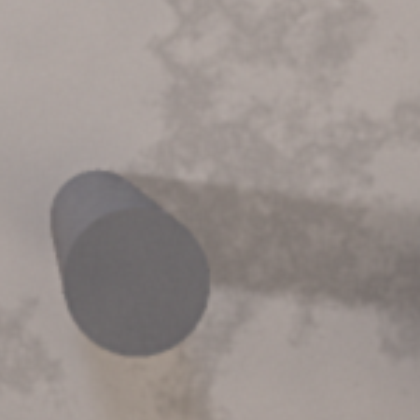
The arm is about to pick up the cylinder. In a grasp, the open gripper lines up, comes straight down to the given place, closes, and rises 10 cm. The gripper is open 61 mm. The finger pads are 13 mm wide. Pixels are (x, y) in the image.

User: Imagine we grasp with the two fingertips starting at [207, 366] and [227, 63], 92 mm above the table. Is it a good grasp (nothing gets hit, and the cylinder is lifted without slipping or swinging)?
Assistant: No
